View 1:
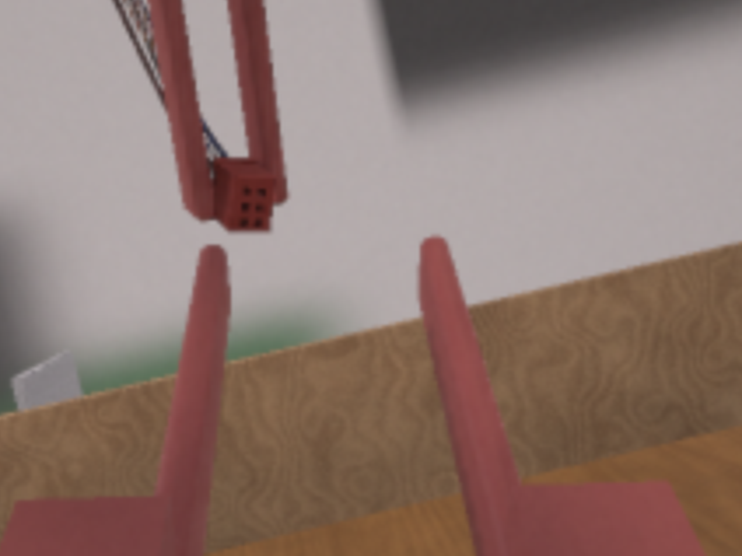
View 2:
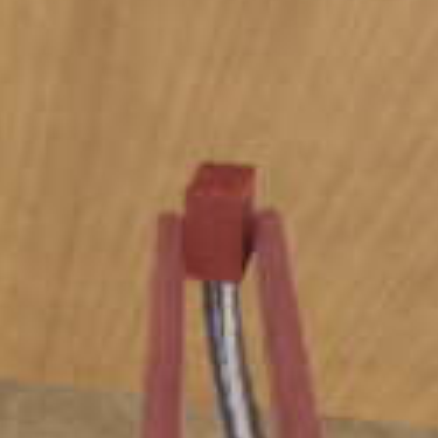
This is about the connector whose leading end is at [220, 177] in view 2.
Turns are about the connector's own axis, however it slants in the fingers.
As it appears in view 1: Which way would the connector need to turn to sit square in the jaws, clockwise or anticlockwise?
Anticlockwise
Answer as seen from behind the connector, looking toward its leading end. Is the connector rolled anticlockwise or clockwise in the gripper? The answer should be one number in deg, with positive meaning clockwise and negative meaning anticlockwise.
-13.8
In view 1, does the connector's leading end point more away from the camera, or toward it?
Toward
